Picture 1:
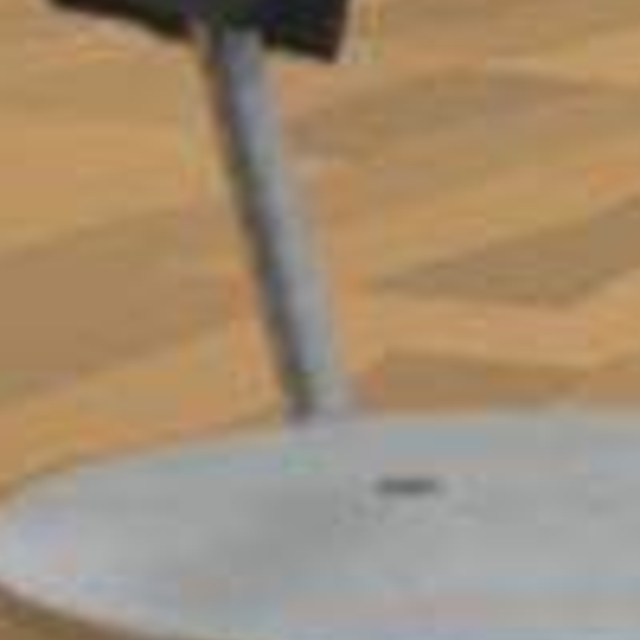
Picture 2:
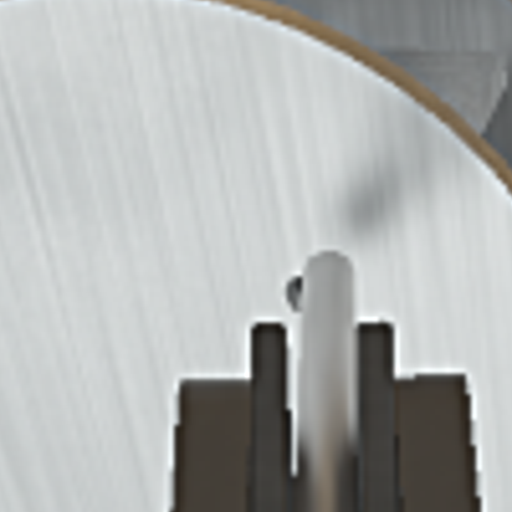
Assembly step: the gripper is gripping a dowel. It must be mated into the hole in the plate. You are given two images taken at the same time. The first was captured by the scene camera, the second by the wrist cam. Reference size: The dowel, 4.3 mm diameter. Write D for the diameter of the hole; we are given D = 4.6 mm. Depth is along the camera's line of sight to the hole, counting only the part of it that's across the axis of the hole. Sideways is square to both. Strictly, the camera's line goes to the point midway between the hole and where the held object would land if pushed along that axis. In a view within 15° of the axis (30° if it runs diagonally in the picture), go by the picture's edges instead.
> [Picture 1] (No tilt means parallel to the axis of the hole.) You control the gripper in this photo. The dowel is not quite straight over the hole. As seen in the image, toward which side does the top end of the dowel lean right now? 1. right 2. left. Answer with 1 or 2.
2
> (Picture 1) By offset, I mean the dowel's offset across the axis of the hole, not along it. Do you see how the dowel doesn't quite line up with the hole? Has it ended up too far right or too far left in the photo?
It's ended up too far left.
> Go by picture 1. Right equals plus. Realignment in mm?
5.5 mm
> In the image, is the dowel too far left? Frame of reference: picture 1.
Yes
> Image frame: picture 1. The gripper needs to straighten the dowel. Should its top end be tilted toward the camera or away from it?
toward
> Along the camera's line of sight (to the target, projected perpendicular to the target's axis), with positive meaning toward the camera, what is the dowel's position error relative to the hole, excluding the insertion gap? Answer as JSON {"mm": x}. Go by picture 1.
{"mm": -3.4}
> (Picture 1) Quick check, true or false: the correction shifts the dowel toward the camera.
True
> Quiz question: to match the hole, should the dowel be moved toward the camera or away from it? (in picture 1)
Toward it
